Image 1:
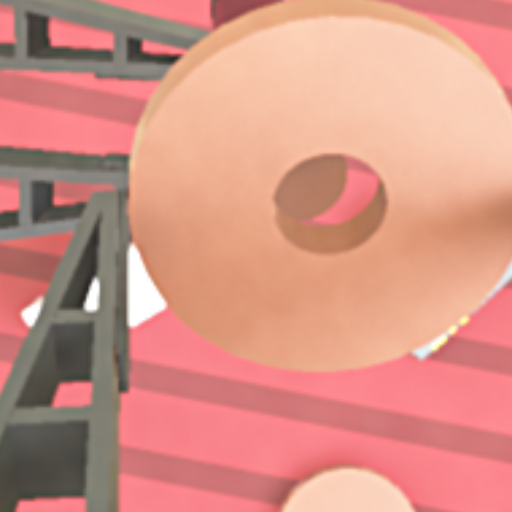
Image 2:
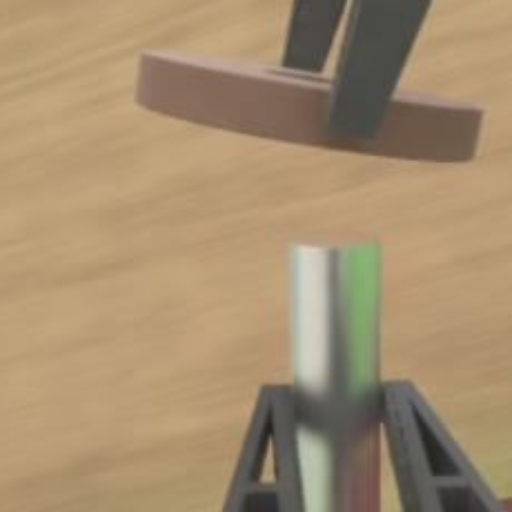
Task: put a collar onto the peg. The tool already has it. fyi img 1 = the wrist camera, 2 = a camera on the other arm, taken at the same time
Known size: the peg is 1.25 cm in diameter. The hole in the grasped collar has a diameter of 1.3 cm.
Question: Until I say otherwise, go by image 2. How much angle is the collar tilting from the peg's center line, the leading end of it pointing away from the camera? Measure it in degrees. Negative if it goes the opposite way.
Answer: -1
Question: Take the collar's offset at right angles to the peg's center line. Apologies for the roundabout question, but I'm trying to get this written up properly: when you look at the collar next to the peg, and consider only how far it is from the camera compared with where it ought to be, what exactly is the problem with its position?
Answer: It's too far from the camera
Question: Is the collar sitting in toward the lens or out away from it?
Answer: out
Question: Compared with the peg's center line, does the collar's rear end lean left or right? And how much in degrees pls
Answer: Right, 11°
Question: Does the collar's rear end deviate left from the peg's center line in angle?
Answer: No
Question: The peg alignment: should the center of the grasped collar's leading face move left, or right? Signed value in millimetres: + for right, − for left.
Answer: +4.1
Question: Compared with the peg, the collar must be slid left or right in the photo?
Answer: Right
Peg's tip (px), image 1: (299, 174)
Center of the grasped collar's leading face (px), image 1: (323, 177)
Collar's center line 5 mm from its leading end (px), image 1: (328, 198)
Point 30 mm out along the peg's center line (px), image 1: (324, 255)
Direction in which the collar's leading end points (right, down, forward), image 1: [-0.02, -0.42, 0.91]
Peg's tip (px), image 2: (334, 238)
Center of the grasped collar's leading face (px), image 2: (302, 128)
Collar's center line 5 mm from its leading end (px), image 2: (309, 90)
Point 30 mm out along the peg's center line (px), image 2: (333, 7)
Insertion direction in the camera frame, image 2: [0.03, 0.97, 0.24]
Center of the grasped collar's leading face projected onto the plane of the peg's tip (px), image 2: (304, 237)
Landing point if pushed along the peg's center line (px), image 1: (311, 144)
